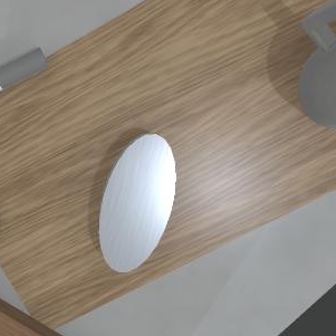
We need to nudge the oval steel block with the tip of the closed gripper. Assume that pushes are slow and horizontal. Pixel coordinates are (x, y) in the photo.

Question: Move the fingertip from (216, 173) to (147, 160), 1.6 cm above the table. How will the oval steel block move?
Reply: It slides, and turns counterclockwise by about 25° (seen from above).
